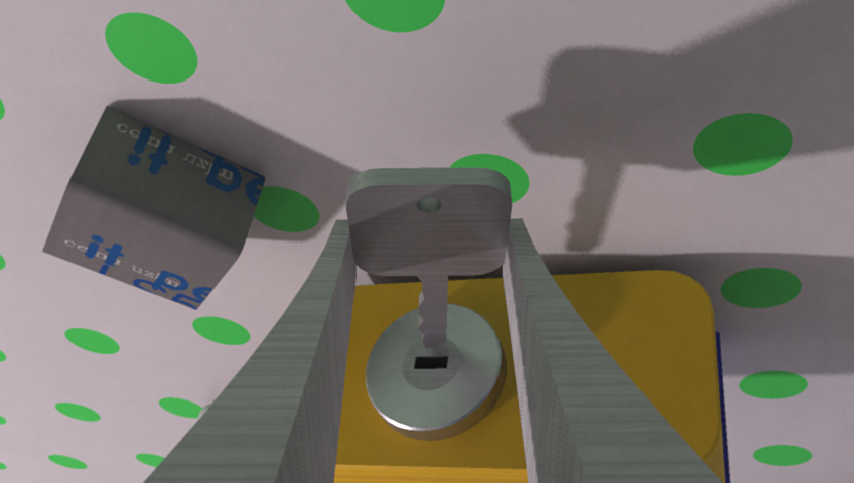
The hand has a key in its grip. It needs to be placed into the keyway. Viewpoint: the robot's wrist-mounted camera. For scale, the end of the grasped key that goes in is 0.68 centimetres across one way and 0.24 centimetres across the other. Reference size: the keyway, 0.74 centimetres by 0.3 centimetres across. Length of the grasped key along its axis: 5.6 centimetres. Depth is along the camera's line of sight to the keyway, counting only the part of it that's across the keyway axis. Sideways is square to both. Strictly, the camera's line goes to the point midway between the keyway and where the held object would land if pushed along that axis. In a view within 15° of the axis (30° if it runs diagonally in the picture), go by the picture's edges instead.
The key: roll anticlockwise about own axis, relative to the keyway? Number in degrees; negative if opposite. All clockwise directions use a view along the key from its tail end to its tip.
8
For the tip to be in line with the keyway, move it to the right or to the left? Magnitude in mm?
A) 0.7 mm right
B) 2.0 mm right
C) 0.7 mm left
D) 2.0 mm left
D
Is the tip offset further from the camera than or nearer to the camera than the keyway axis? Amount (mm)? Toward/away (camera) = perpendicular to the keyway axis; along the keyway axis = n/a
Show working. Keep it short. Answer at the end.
Tip at (430, 343), keyway at (431, 362)
Gap along the axis ≈ 2.4 mm
Pushed straight in, it lands at (433, 348)
Its miss has a component of 11.0 px further from the camera
Scale that way ≈ 3.95 px/mm
Offset = 11.0 / 3.95 = 2.8 mm
Answer: further, 2.8 mm
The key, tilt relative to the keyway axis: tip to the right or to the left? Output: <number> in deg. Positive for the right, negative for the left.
-13
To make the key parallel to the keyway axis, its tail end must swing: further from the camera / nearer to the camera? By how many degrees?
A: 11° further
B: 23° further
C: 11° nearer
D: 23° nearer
A
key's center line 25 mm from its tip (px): (429, 281)
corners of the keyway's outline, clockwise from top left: (415, 357), (448, 356), (446, 368), (413, 369)
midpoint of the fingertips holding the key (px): (429, 244)
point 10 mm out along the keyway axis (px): (416, 339)
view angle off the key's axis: 27°
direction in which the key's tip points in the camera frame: [0.01, 0.56, 0.83]
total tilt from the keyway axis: 17°
